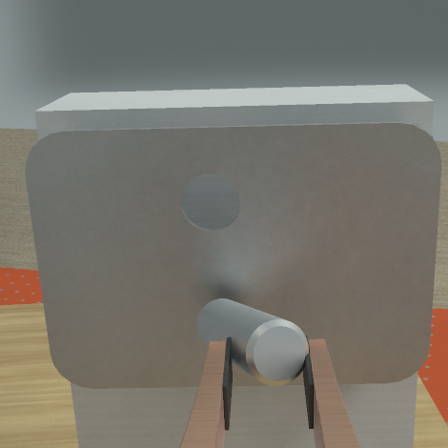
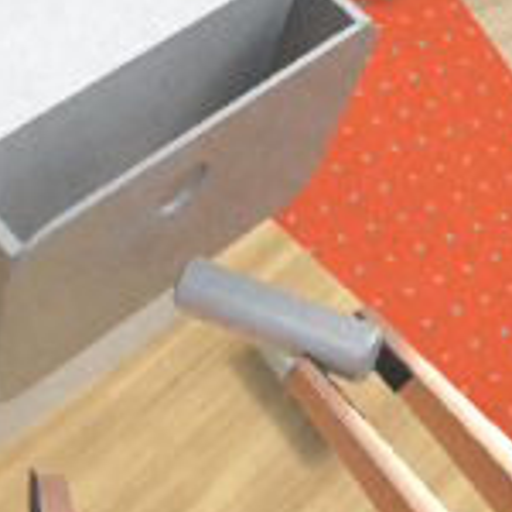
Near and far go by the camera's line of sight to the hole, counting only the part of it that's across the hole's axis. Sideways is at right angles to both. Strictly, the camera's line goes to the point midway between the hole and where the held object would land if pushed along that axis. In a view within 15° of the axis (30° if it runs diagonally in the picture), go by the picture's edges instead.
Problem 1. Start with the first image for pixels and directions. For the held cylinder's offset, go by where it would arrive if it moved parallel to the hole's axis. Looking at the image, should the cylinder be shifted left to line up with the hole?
Yes
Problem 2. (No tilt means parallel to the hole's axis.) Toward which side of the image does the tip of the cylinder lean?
Left
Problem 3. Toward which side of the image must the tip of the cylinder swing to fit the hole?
Right
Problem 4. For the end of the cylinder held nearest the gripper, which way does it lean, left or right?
right
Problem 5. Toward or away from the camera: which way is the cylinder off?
Away from the camera
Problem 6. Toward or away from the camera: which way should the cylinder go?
Toward the camera
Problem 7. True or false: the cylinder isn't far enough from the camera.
False
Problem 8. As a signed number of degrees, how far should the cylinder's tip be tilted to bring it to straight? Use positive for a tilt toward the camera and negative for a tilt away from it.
+21°
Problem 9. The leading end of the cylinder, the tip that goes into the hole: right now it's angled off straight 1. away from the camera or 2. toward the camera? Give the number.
1
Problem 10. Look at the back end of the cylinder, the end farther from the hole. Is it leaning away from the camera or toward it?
Toward it
